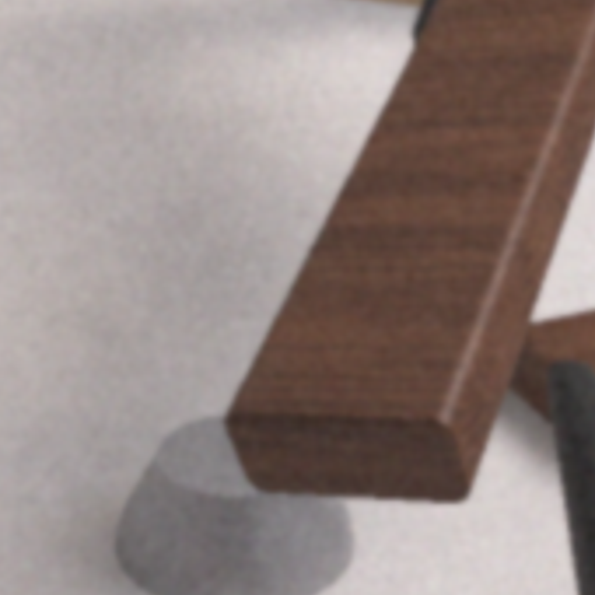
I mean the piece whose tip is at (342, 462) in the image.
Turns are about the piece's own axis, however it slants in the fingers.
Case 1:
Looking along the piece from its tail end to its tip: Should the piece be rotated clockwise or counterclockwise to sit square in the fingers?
counterclockwise
